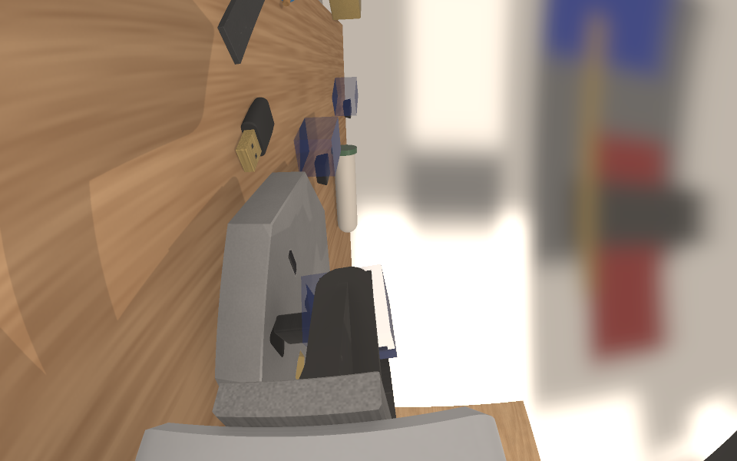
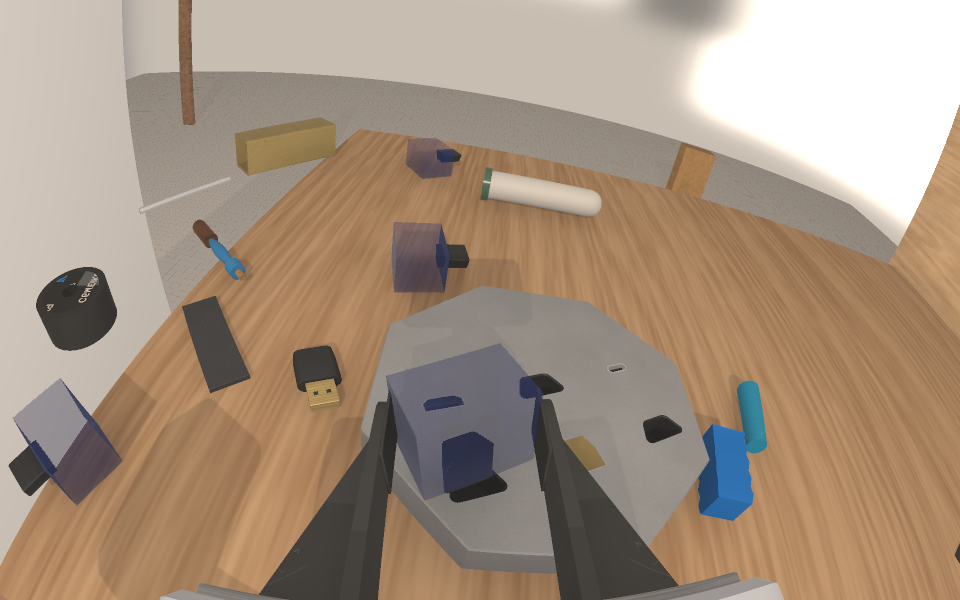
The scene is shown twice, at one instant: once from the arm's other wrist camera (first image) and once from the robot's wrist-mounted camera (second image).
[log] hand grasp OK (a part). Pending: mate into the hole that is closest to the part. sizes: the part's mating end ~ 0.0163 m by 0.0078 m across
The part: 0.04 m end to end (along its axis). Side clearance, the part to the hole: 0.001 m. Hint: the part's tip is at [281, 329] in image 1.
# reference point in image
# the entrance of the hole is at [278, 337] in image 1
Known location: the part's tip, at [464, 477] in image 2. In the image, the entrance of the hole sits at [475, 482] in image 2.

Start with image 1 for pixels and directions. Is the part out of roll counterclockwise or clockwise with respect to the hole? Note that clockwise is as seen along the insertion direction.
counterclockwise

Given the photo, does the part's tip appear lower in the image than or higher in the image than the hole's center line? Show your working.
Leading end at [281, 329], hole at [278, 337]
Gap along the axis ≈ 1.7 mm
Pushed straight in, it lands at [277, 328]
Its miss has a component of 8.5 px up in the image
Scale that way ≈ 2.63 px/mm
Offset = 8.5 / 2.63 = 3.2 mm
=> higher

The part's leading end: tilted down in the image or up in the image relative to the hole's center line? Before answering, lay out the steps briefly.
Leading end at [281, 329]
30 mm back along its center line: [361, 319]
If it were straight, that would be at [362, 333]
The difference has a component of 13.8 px up in the image
At about 2.77 px/mm, that's 13.8 / 2.77 = 5.0 mm
Its rear end leans asin(5.0 / 30) = 10° that way, so its leading end points down in the image
=> down

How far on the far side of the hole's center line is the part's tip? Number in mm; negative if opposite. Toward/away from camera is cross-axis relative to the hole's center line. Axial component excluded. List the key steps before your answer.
Image 1: leading end at [281, 329], hole at [278, 337]
Image 2: leading end at [464, 477], hole at [475, 482]
Let g be the gap along the axis, d the offset away from image 1's camera, and s the offset downward in image 1
s ≈ -3.2 mm
In image 1 it looks 0.9 mm out along the axis: 0.95 g + 0.3 d = 0.9
In image 2 it looks 0.6 mm out along the axis: 0.51 g + 0.72 d - 0.47 s = 0.6
Solving: g = 1.7 mm, d = -2.5 mm
=> -2.5
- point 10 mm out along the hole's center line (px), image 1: [304, 339]
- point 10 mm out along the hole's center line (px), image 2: [480, 467]
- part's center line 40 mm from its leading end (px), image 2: [463, 386]
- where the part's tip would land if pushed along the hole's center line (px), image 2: [463, 479]
